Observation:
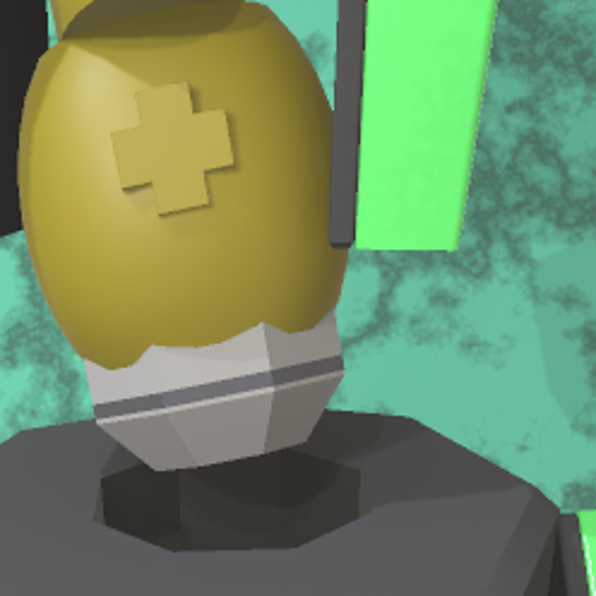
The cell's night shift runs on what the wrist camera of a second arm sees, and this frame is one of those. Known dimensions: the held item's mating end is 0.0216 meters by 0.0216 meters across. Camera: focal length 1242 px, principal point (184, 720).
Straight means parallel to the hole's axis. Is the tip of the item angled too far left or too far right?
Too far right
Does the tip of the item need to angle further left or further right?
Further left
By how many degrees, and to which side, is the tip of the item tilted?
9.3° to the right
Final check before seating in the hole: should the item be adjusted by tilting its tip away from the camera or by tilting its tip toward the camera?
It should be adjusted by tilting its tip 15.6° away from the camera.
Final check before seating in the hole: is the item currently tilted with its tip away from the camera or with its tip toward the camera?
It is tilted with its tip 15.6° toward the camera.
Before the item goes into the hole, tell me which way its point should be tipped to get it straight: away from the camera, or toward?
Away
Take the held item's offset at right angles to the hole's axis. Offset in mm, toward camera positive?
-3.8 mm
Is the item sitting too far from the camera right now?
Yes
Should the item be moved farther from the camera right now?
No
